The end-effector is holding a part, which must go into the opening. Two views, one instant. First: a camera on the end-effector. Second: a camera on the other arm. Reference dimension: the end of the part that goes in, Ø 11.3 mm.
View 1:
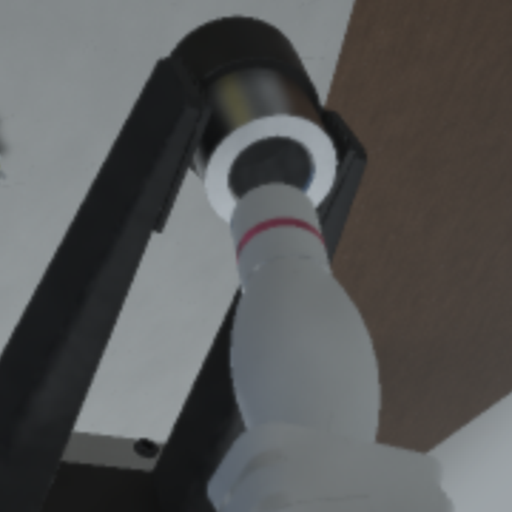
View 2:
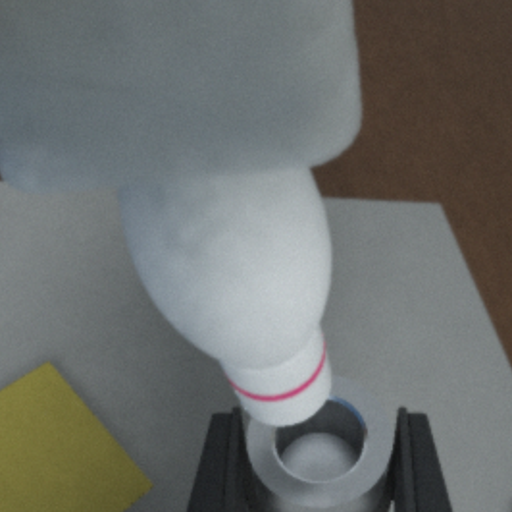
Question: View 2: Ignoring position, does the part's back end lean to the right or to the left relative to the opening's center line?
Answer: Left

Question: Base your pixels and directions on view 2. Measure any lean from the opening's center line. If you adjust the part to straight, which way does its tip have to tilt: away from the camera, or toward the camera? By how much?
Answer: Toward the camera, 3 degrees

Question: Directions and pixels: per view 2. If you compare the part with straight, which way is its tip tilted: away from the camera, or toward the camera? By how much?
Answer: Away from the camera, 3 degrees

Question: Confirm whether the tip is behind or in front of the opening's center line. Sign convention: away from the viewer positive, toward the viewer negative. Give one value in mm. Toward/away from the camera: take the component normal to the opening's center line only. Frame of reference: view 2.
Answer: 1

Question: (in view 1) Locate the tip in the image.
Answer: (273, 217)

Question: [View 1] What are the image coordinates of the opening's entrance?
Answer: (271, 175)

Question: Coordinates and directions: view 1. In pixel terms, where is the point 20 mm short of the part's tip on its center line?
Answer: (294, 321)

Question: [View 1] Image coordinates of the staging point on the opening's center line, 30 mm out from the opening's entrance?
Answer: (334, 316)

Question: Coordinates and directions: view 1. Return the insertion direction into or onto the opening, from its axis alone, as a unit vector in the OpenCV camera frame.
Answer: [-0.30, -0.74, 0.61]

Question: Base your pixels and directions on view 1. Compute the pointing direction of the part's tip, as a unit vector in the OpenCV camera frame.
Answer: [-0.17, -0.76, 0.63]

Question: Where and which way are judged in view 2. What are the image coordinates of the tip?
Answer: (284, 382)

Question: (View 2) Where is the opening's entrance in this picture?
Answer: (319, 436)

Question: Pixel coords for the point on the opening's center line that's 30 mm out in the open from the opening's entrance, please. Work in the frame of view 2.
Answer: (319, 307)

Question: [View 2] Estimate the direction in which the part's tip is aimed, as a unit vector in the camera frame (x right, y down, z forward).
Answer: [0.12, 0.48, 0.87]

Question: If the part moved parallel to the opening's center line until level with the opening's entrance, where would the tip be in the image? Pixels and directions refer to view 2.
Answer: (288, 429)

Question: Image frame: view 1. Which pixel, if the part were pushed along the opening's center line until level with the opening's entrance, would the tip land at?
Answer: (249, 161)
